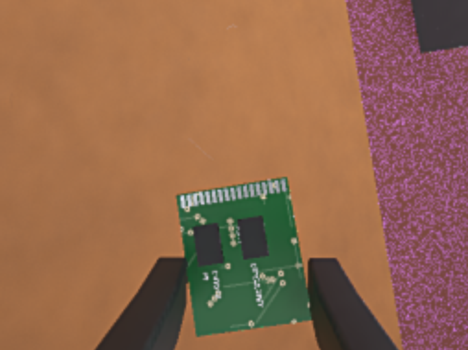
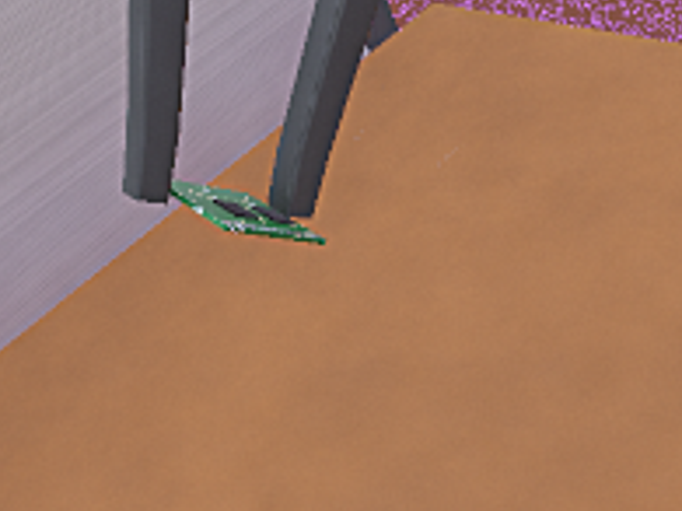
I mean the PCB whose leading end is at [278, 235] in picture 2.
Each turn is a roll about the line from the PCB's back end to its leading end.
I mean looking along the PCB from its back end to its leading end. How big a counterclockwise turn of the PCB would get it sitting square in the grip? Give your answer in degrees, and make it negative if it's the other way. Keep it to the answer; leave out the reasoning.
-5
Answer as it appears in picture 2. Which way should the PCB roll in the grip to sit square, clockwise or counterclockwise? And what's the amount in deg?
counterclockwise, 5°
